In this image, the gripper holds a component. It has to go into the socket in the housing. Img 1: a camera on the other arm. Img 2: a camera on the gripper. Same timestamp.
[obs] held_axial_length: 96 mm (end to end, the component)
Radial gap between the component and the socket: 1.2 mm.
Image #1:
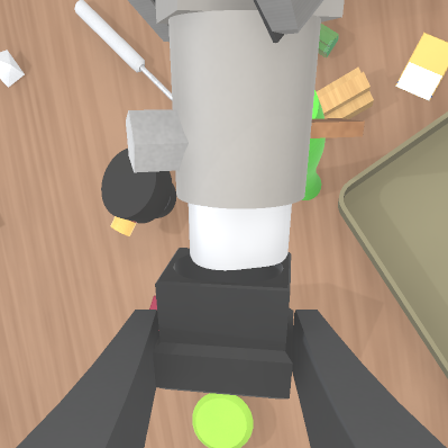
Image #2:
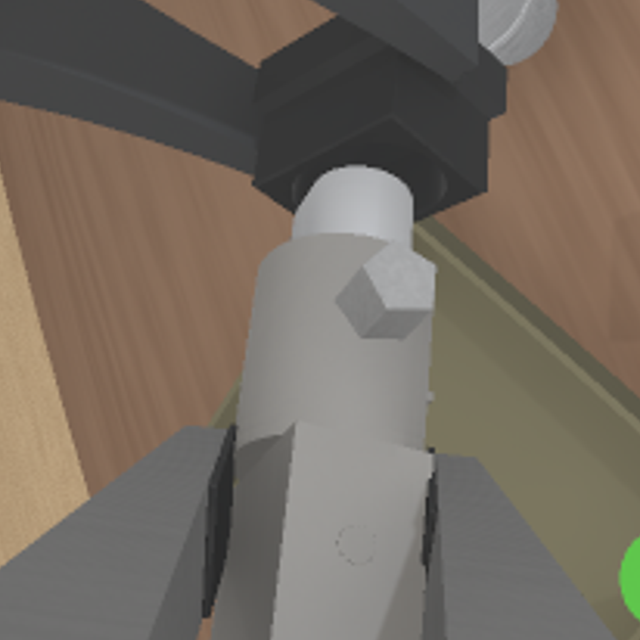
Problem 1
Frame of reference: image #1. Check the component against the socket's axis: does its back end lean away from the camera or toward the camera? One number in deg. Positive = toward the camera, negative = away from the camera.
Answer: -1

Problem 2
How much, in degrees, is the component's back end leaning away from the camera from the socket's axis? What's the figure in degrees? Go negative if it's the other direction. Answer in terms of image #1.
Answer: 1

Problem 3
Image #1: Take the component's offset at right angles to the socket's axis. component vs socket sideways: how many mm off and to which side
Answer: 2.1 mm, right

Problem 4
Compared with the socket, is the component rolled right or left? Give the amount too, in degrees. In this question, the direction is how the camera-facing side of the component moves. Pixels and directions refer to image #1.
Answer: 25° right

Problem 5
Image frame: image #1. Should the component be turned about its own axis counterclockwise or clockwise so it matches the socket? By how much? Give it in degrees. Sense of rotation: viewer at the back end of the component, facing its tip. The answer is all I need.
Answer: 25° clockwise

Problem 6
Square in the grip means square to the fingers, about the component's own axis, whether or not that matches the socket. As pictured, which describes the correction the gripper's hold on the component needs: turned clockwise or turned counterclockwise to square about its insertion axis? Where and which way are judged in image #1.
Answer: It needs to be turned counterclockwise.
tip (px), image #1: [239, 256]
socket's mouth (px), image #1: [228, 265]
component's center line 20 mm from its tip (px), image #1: [241, 141]
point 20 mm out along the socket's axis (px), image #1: [228, 153]
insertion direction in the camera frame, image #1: [0.01, 0.86, 0.52]
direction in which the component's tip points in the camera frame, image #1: [0.00, 0.87, 0.50]
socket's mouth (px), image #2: [367, 190]
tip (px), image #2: [353, 207]
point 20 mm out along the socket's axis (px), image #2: [351, 325]
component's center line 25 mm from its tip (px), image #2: [335, 383]
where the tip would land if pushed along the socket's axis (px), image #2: [354, 195]
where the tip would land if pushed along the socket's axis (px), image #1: [239, 266]

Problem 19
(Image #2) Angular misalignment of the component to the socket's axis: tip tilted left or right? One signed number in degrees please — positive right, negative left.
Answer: -1
